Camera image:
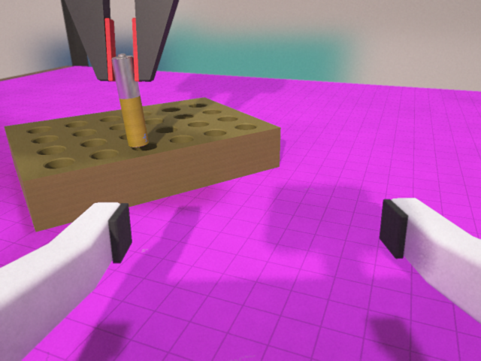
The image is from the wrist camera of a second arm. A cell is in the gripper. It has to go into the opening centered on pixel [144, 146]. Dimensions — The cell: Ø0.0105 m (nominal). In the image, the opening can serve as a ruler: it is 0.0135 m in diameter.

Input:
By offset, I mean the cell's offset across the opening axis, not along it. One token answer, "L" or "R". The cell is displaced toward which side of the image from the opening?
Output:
L
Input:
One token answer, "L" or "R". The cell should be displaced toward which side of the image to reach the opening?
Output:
R
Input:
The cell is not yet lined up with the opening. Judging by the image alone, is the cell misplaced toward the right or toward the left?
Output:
Toward the left
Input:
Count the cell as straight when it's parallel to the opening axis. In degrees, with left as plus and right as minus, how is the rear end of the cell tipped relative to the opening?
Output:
+3.6°
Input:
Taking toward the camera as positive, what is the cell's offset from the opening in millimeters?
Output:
7.3 mm
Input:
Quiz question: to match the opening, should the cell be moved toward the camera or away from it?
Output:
Away from it
